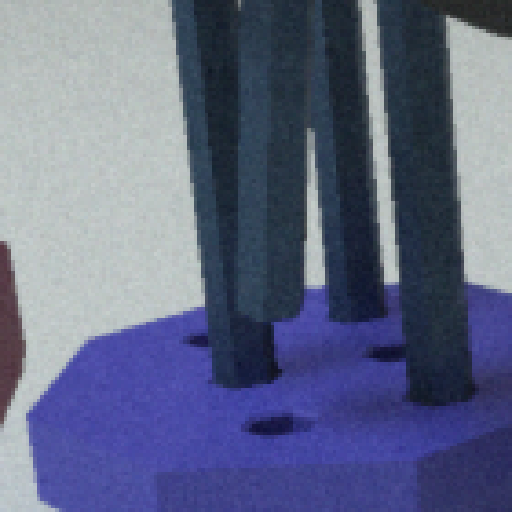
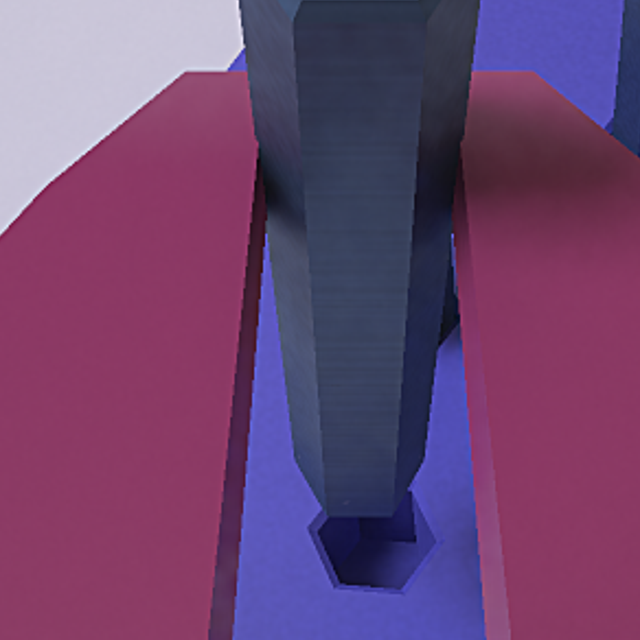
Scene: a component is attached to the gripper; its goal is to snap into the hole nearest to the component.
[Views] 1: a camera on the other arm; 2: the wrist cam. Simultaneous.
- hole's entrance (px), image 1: (280, 422)
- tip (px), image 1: (270, 310)
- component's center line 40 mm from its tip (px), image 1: (277, 15)
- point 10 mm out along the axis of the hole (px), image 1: (273, 352)
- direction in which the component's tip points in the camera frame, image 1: [-0.07, 0.91, 0.40]
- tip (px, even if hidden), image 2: (359, 462)
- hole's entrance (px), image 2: (376, 533)
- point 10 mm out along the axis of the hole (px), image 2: (368, 480)
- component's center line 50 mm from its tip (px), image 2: (359, 160)
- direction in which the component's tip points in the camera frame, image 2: [0.00, 0.47, 0.88]
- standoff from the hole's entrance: 16.3 mm
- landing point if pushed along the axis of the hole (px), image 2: (372, 551)
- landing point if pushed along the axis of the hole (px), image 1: (282, 426)
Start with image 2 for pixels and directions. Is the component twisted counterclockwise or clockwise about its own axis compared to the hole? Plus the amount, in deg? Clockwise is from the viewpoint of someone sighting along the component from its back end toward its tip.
counterclockwise, 6.3°
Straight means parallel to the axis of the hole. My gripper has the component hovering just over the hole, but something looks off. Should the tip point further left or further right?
Further right.
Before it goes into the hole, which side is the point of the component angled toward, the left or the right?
It's angled toward the left.
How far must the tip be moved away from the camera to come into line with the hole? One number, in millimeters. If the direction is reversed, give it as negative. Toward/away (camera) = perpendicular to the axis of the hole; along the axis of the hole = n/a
1.5
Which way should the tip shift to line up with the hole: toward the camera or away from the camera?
away
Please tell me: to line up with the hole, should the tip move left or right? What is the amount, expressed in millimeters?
right, 0.5 mm
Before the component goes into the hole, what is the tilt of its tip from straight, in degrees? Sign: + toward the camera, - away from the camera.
-10.3°
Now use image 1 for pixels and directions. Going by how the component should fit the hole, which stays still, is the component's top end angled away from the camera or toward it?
The top end is angled 8.3 degrees toward the camera.
